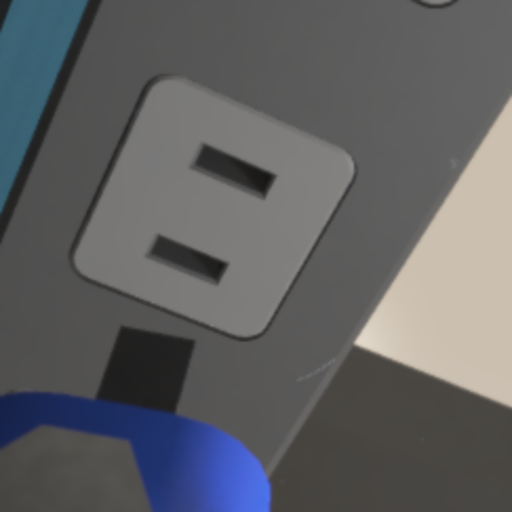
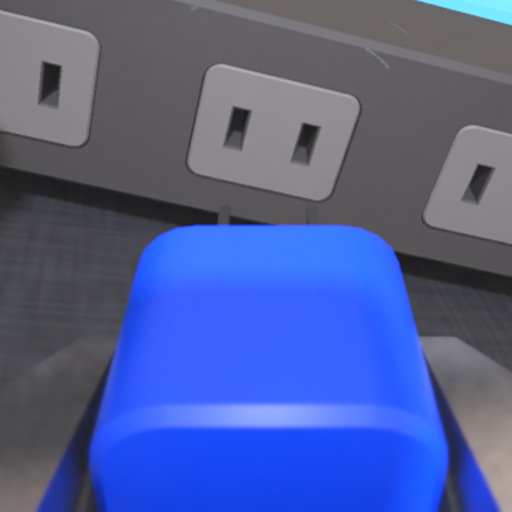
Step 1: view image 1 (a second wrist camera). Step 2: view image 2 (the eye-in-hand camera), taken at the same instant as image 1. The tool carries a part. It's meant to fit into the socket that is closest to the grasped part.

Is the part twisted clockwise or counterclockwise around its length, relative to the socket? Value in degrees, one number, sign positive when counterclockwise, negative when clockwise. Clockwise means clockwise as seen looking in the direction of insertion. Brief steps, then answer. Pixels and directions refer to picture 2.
Across its tip, its midline runs from x=220, y=222 to x=316, y=222
Matched to the socket, that would run from x=221, y=213 to x=314, y=232
So it's rolled about 14° counterclockwise
So: +14
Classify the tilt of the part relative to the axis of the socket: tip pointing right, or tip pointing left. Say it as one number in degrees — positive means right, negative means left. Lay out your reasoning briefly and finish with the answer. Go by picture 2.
Tip at x=268, y=222
30 mm back along its center line: x=268, y=367
If it were straight, that would be at x=265, y=365
The difference has a component of 3.2 px right
At about 8.92 px/mm, that's 3.2 / 8.92 = 0.4 mm
Its back end leans asin(0.4 / 30) = 1° that way, so its tip points left
So: -1
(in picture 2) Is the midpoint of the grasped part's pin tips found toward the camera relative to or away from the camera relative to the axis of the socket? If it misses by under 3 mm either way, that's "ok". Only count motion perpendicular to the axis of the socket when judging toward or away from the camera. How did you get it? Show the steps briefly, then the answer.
Picture 2: tip at x=268, y=222, socket at x=271, y=137
Picture 1: tip at x=149, y=390, socket at x=209, y=216
Let g be the gap along the axis, d the offset away from picture 2's camera, and s the offset to the right in picture 2
s ≈ -0.2 mm
In picture 2 it looks 12.7 mm out along the axis: 0.43 g + 0.9 d = 12.7
In picture 1 it looks 16.0 mm out along the axis: 0.58 g + 0.05 d + 0.81 s = 16.0
Solving: g = 27.8 mm, d = 0.8 mm
So: ok
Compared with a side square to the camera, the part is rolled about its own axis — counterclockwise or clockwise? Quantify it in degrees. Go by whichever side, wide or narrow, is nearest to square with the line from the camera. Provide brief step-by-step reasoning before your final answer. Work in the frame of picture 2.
Across its tip, its midline runs from x=220, y=222 to x=316, y=222
Square to the camera, that would run from x=220, y=222 to x=316, y=222
So it's rolled about 0°
So: 0°
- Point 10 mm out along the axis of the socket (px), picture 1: x=193, y=273
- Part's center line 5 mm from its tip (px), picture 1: x=137, y=430
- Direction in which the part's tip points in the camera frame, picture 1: [-0.01, -0.59, 0.81]
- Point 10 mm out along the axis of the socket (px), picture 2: x=271, y=162
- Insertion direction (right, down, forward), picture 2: [0.01, -0.52, 0.85]
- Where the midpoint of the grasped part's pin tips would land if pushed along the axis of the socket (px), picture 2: x=270, y=141
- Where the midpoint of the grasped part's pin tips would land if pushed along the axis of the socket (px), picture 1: x=200, y=213
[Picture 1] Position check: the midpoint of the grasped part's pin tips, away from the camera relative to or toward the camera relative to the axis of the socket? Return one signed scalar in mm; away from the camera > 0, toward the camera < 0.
-0.1
